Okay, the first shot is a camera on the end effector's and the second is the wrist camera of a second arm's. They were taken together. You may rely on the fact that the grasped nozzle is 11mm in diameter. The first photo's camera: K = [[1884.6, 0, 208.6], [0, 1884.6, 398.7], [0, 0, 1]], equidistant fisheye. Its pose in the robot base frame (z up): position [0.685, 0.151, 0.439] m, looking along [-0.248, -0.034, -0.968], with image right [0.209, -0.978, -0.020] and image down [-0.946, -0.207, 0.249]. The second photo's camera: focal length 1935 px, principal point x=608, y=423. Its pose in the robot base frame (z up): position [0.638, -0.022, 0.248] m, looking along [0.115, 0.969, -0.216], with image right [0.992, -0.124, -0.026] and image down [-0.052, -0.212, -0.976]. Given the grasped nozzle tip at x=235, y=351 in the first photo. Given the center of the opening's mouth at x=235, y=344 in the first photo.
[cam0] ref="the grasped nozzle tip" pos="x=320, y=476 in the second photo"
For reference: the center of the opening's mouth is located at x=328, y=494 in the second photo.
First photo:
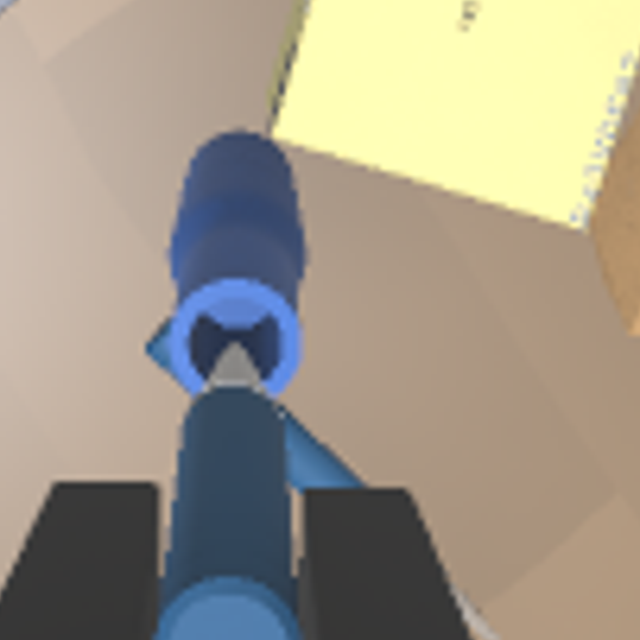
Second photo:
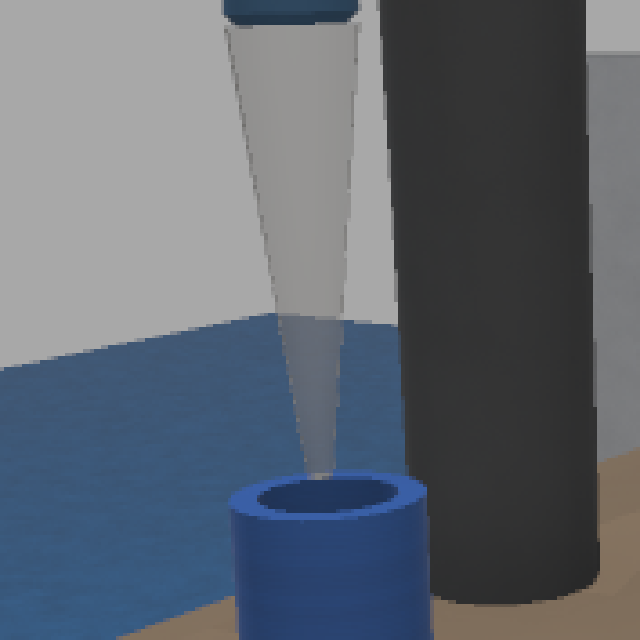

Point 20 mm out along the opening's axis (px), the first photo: x=234, y=382
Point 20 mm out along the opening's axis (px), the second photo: x=314, y=262
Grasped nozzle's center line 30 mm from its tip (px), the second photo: x=298, y=121
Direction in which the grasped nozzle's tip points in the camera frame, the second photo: [0.03, 0.98, 0.22]
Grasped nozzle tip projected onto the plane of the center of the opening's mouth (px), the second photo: x=321, y=495
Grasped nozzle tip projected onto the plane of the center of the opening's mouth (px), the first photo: x=235, y=348

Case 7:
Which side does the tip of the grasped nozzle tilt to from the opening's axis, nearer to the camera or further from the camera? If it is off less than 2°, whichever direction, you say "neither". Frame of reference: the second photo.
neither

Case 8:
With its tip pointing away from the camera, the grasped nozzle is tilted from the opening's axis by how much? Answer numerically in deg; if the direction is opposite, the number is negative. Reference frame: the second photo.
0.1

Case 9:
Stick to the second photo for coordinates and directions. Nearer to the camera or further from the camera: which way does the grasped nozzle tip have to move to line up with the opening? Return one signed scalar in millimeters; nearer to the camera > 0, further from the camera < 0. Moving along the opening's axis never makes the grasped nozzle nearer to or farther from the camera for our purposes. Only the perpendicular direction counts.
0
